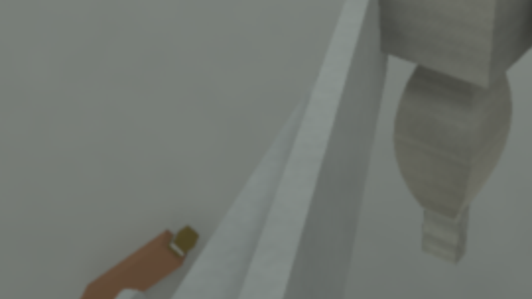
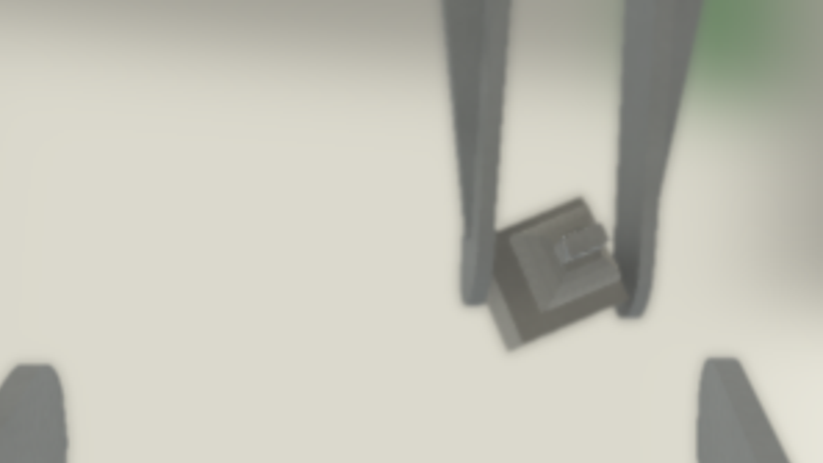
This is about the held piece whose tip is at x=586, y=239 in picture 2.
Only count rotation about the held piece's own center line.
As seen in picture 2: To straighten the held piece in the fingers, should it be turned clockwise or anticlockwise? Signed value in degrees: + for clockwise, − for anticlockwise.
27
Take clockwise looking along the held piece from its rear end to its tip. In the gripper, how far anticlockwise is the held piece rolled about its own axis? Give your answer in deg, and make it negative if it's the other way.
-27
